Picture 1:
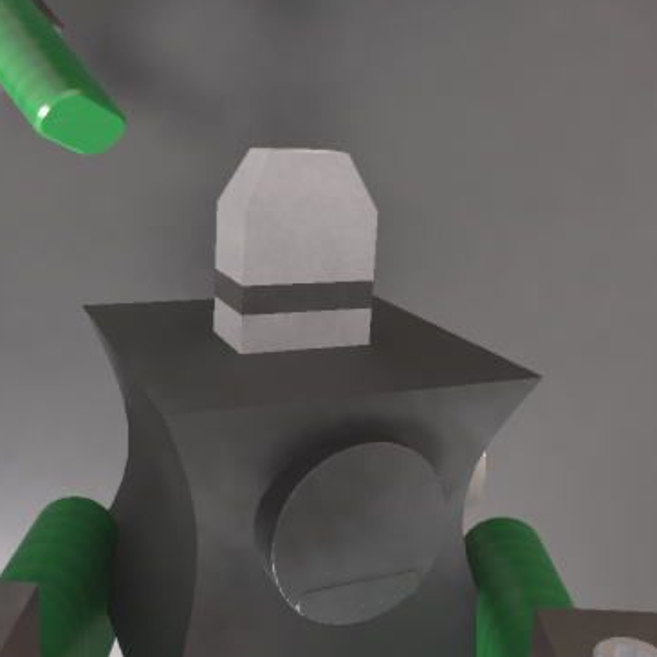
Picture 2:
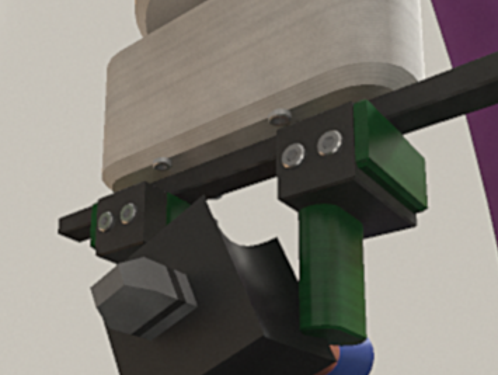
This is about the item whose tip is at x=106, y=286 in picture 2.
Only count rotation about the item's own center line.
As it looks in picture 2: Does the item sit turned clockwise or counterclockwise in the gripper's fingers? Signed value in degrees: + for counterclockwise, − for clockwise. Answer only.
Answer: +24
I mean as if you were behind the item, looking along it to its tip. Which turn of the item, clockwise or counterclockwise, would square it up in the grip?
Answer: counterclockwise
